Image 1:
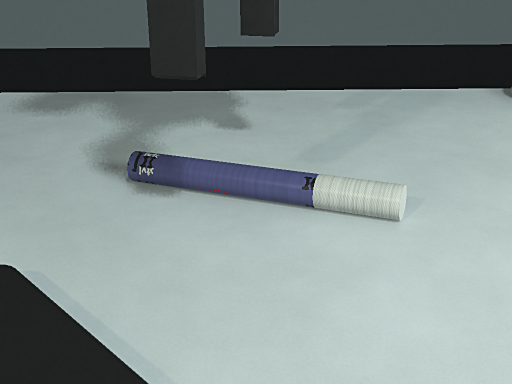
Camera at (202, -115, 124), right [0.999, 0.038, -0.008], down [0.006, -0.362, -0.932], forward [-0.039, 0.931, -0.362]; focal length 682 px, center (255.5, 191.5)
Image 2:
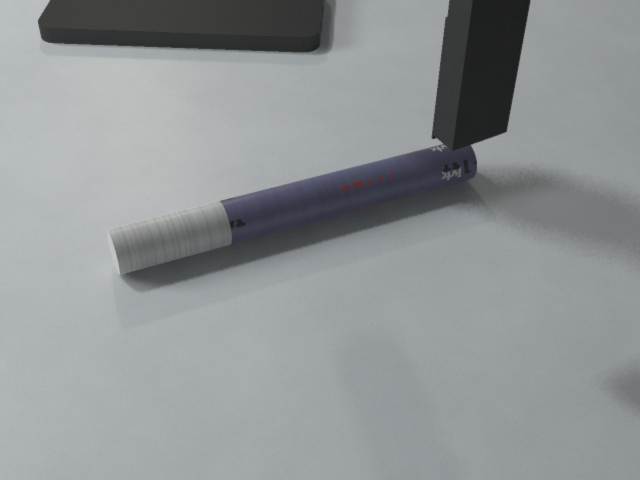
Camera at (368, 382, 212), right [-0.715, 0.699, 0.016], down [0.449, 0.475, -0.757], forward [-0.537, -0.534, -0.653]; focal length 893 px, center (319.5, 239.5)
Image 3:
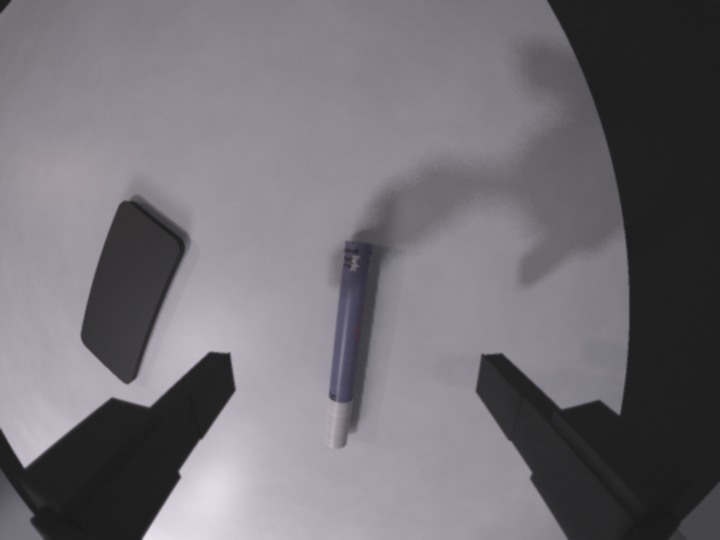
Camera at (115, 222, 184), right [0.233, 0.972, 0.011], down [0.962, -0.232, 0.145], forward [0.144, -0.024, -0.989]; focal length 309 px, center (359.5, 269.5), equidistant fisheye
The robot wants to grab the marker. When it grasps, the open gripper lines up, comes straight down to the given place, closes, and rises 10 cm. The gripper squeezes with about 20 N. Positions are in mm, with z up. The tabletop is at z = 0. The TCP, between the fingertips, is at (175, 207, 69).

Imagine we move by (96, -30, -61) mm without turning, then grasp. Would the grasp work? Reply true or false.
false
